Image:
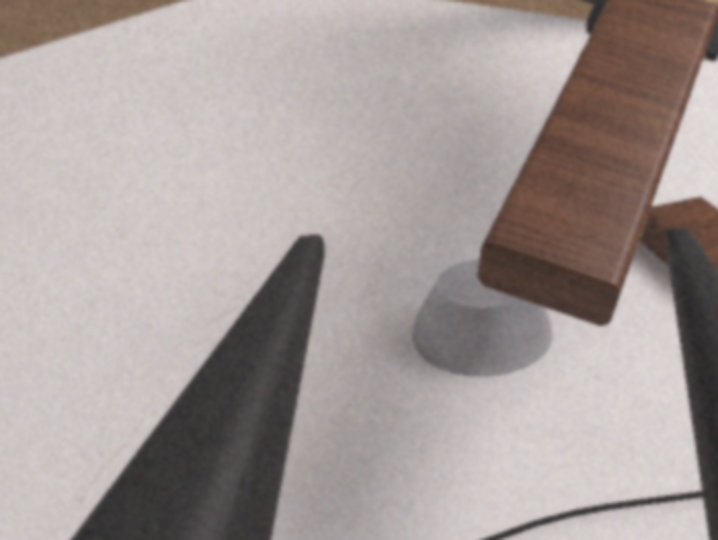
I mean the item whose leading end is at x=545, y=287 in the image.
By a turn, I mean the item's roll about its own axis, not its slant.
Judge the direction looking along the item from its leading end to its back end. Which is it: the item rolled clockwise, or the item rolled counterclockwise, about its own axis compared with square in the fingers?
Clockwise
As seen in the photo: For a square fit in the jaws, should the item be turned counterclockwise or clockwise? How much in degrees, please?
6 deg counterclockwise
